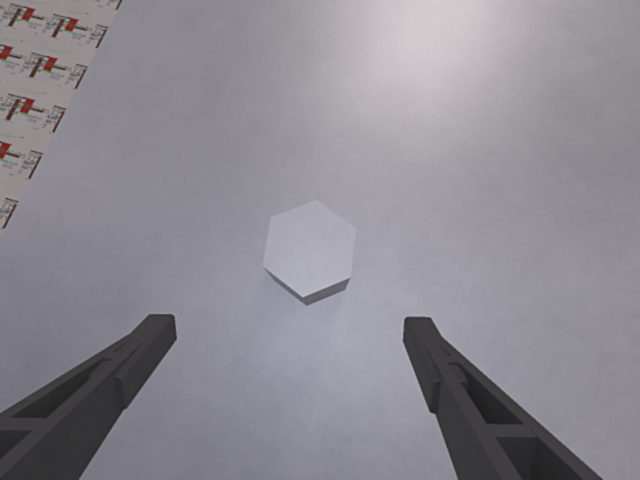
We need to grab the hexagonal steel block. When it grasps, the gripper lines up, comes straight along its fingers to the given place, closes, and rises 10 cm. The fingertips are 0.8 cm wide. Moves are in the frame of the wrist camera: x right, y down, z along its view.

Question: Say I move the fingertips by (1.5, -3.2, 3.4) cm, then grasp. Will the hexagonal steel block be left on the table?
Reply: No

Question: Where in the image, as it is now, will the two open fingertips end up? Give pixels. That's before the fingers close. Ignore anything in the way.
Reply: (239, 236) and (421, 238)

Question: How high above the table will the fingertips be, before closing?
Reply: 2.7 cm
